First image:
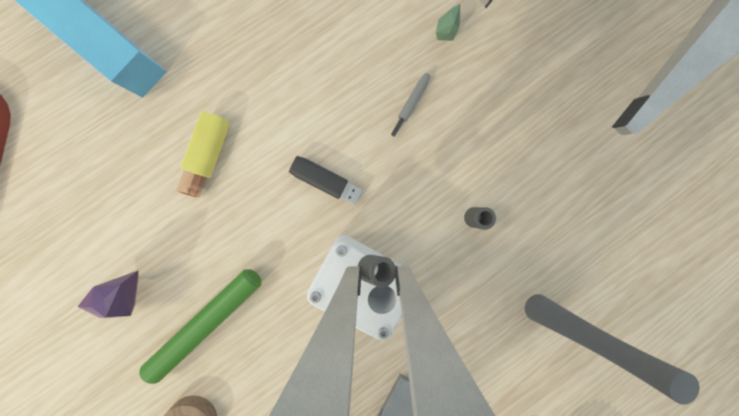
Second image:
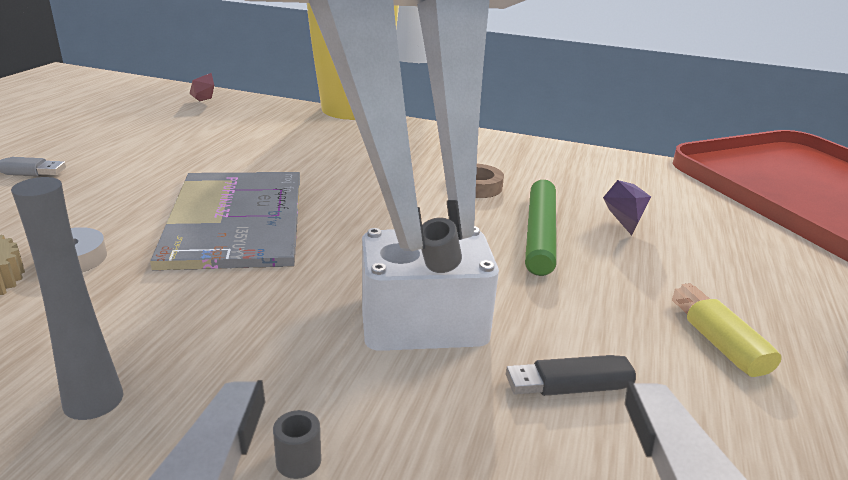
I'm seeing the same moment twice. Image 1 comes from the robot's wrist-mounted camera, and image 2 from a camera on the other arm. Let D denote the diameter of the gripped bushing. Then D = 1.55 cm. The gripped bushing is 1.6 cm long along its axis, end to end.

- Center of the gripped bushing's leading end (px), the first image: (369, 268)
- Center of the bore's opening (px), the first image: (382, 299)
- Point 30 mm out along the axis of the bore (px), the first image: (389, 322)
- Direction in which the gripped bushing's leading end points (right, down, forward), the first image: [-0.42, 0.09, 0.90]
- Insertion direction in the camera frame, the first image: [-0.07, -0.01, 1.00]
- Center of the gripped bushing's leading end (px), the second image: (443, 258)
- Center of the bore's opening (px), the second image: (400, 253)
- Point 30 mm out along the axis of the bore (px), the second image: (402, 189)
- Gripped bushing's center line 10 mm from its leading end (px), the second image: (439, 242)
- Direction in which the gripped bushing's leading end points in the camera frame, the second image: [0.18, 0.68, 0.71]
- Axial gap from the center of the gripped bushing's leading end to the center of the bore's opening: 5.1 mm
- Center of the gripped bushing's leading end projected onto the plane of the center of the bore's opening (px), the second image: (442, 268)
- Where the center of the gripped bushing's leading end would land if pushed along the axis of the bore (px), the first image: (369, 266)
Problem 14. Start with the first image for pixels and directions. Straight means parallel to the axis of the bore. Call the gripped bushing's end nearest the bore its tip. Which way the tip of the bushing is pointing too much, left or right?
It points too much to the left.
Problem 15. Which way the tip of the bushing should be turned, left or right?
It should be turned to the right.
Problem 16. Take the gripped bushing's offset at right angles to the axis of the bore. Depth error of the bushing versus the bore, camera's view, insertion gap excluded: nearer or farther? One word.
nearer
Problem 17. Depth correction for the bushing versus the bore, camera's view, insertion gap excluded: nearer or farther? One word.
farther
